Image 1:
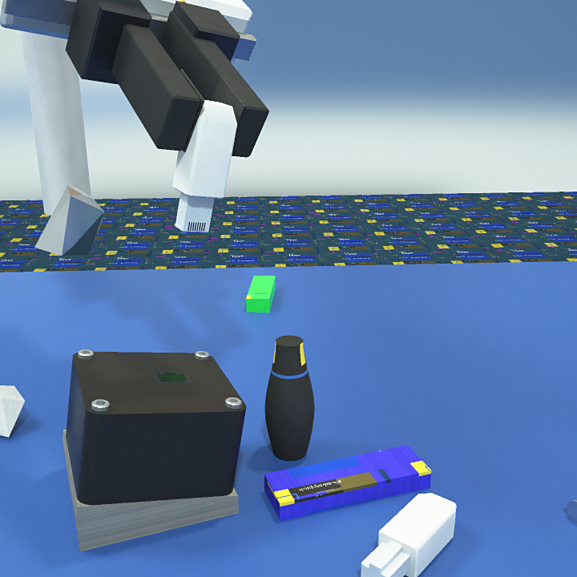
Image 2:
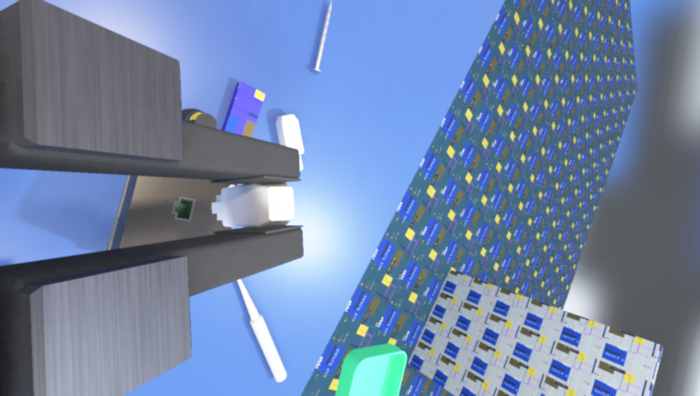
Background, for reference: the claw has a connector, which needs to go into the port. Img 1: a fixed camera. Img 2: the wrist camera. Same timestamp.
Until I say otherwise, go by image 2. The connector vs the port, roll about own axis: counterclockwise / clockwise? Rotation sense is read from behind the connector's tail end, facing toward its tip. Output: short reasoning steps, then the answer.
Across its tip, its midline runs from (222, 195) to (223, 219)
Matched to the port, that would run from (225, 195) to (220, 219)
So it's rolled about 14° counterclockwise
Final answer: Counterclockwise
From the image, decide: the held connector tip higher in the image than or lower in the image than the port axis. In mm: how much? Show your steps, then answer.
Tip at (223, 207), port at (185, 209)
Gap along the axis ≈ 64.9 mm
Pushed straight in, it lands at (185, 209)
Its miss has a component of 0.0 px down in the image
Scale that way ≈ 1.59 px/mm
Offset = 0.0 / 1.59 = 0.0 mm
Final answer: 0.0 mm
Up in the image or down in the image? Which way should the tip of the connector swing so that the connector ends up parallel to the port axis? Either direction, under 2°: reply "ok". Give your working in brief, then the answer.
Tip at (223, 207)
50 mm back along its center line: (281, 203)
If it were straight, that would be at (274, 205)
The difference has a component of 2.3 px up in the image
At about 2.76 px/mm, that's 2.3 / 2.76 = 0.8 mm
Its tail end leans asin(0.8 / 50) = 1° that way, so its tip points down in the image
Final answer: ok
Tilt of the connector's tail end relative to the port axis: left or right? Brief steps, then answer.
Tip at (223, 207)
50 mm back along its center line: (281, 203)
If it were straight, that would be at (274, 205)
The difference has a component of 6.7 px right
At about 2.48 px/mm, that's 6.7 / 2.48 = 2.7 mm
Its tail end leans asin(2.7 / 50) = 3° that way, so its tip points left
Final answer: Right
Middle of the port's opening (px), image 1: (172, 378)
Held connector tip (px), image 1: (191, 229)
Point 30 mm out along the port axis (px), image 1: (181, 311)
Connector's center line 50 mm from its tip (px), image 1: (213, 103)
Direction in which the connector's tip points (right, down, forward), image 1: [-0.20, 0.93, 0.30]
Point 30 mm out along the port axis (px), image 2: (200, 208)
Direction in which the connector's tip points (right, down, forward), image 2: [-0.71, 0.05, 0.71]
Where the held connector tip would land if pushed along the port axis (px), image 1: (172, 378)
